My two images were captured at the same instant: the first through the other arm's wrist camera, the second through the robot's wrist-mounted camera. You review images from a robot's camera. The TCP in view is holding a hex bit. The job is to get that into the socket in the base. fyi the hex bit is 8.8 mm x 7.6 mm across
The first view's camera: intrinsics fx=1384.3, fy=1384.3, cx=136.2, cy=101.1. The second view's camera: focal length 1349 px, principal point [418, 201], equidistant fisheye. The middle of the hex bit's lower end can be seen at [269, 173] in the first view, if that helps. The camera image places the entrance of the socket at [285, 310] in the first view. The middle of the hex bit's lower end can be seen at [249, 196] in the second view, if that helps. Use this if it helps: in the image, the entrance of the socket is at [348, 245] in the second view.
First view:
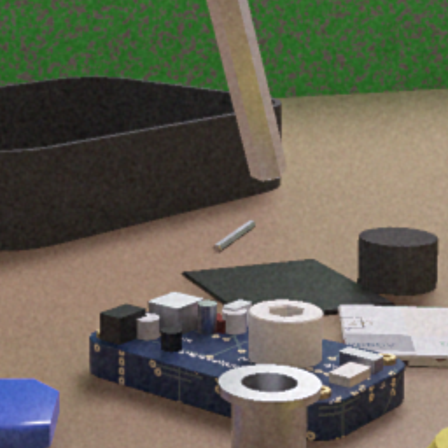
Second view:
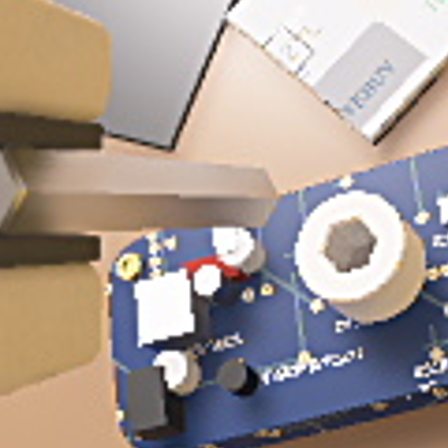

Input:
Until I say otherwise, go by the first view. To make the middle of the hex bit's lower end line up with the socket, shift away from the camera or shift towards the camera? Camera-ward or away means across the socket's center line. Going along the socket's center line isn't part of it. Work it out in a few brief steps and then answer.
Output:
The first view: leading end at [269, 173], socket at [285, 310]
The second view: leading end at [249, 196], socket at [348, 245]
Let g be the gap along the axis, d the offset away from the first view's camera, and s the offset to the right in the first view
s ≈ -4.3 mm
In the first view it looks 31.8 mm out along the axis: 0.95 g + 0.3 d = 31.8
In the second view it looks 13.8 mm out along the axis: 0.48 g + 0.88 d = 13.8
Solving: g = 34.5 mm, d = -3.1 mm
Answer: away
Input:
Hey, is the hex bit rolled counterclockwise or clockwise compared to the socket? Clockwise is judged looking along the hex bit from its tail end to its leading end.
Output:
clockwise
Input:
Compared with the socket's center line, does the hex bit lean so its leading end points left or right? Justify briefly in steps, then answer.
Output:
Leading end at [269, 173]
30 mm back along its center line: [241, 59]
If it were straight, that would be at [271, 46]
The difference has a component of 28.9 px left
At about 4.38 px/mm, that's 28.9 / 4.38 = 6.6 mm
Its tail end leans asin(6.6 / 30) = 13° that way, so its leading end points right
Answer: right
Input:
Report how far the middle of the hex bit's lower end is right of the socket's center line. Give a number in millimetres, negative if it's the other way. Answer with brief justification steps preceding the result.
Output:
Leading end at [269, 173], socket at [285, 310]
Gap along the axis ≈ 34.3 mm
Pushed straight in, it lands at [267, 313]
Its miss has a component of 17.8 px left
Scale that way ≈ 4.19 px/mm
Offset = 17.8 / 4.19 = 4.2 mm
Answer: -4.2
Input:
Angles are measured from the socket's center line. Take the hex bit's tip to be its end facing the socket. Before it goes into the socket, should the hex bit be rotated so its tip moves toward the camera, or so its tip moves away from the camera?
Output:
It should be rotated so its tip moves toward the camera.
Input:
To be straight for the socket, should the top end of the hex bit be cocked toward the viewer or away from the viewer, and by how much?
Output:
Away from the viewer, 17°
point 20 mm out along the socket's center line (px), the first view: [286, 229]
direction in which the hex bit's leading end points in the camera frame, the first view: [0.25, 0.88, 0.40]
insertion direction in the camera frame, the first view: [0.00, 0.99, 0.15]
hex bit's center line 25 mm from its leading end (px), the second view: [169, 194]
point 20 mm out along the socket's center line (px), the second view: [299, 199]
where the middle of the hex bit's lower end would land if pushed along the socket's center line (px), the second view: [342, 277]
